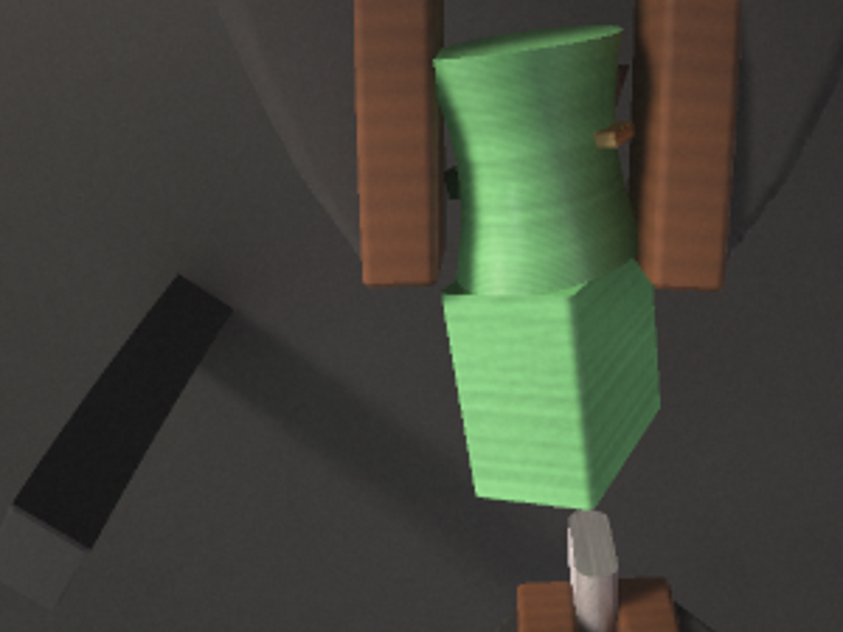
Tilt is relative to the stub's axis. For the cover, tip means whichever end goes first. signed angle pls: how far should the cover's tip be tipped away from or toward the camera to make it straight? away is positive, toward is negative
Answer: -3°

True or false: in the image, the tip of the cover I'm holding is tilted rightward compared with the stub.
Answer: True

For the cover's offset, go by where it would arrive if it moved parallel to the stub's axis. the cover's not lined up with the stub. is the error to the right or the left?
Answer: to the left

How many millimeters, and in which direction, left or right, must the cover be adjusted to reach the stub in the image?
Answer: 1.8 mm, right

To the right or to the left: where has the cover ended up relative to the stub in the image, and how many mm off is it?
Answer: To the left, 1.8 mm

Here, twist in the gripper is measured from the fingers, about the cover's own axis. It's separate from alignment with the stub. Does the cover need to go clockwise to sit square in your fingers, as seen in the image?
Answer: No

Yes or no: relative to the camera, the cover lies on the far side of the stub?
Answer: No

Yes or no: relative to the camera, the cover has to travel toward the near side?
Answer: No

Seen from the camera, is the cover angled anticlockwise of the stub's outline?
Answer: No

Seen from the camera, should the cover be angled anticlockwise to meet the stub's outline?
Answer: Yes

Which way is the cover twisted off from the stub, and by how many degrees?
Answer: Clockwise, 25°
